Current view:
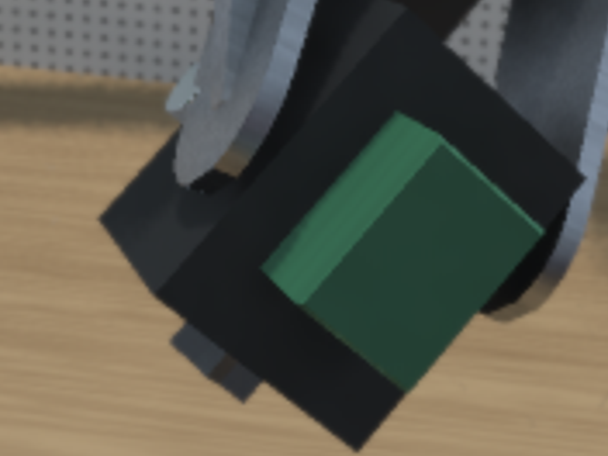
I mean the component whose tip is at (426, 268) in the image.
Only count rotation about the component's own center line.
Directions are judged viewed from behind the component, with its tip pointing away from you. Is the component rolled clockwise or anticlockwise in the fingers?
Anticlockwise
